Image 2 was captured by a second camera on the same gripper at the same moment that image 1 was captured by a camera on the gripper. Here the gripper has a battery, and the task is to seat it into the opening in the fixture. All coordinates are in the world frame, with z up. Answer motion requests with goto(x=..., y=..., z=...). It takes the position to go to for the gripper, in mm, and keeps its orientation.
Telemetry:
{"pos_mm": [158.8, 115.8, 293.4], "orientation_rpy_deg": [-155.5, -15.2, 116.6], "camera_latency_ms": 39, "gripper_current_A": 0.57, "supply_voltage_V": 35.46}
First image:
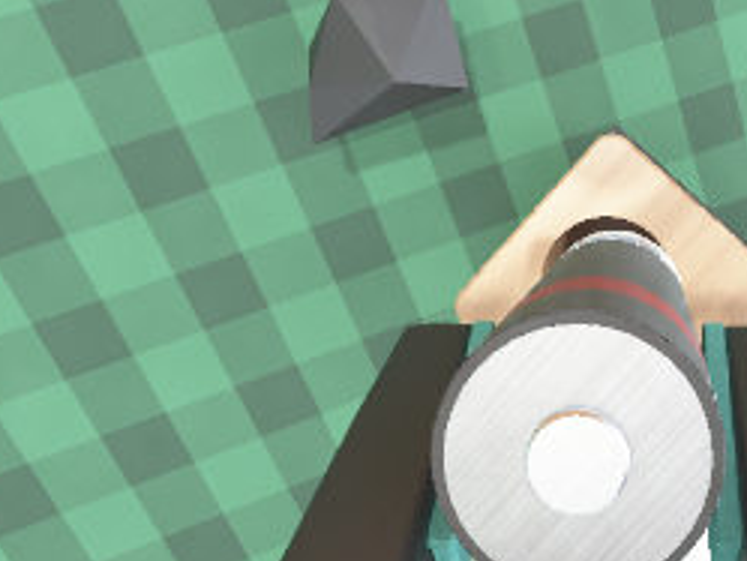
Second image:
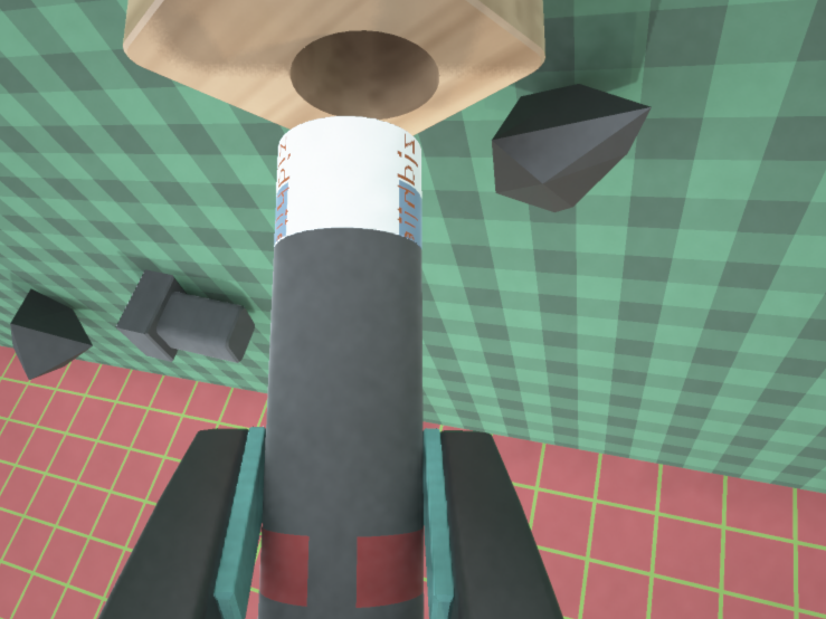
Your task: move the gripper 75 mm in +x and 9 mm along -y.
goto(x=233.8, y=106.8, z=293.4)
